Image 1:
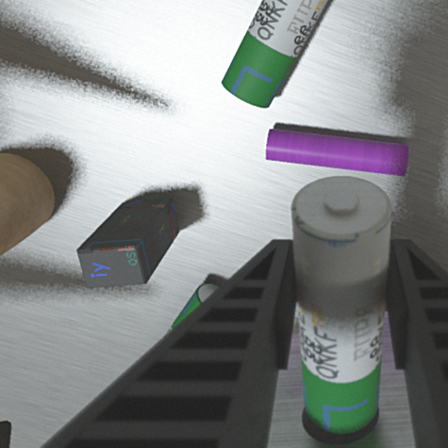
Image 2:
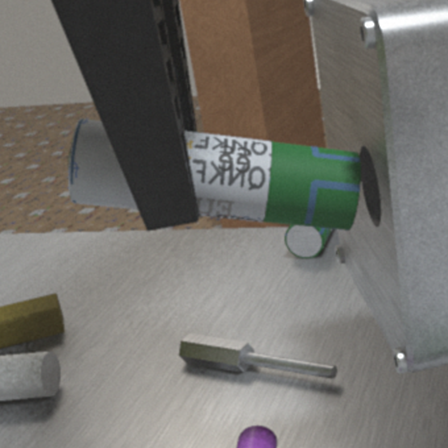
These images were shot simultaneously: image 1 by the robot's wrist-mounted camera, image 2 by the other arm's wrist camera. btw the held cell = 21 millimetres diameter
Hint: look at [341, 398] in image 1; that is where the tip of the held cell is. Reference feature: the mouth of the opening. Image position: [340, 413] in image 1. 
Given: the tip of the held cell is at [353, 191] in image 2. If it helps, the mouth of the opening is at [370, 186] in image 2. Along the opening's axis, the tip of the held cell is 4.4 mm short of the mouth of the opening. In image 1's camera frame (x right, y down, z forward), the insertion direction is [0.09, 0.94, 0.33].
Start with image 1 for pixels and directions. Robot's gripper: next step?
Tilt the held cell's tail end 4° to the left and 16° further from the camera, pivoting on its tip. Shift the held cell 0.8 mm to the left and 0.8 mm nearer to the camera. Then push it straight in.
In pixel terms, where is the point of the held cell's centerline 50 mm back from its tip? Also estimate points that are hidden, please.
[341, 272]
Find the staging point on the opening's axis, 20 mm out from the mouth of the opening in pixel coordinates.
[333, 354]
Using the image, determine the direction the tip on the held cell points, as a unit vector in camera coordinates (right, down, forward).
[0.00, 0.82, 0.57]
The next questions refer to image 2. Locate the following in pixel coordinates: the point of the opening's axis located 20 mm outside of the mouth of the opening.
[296, 199]
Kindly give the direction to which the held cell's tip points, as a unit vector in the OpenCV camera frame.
[0.97, 0.10, 0.21]
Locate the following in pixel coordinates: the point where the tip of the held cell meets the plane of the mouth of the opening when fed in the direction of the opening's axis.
[369, 188]
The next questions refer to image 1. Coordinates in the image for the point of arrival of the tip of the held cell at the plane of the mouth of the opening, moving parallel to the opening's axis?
[342, 410]
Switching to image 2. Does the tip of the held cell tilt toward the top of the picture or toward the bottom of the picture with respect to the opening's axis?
Down
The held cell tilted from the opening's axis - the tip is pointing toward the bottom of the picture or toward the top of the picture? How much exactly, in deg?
Down, 16°
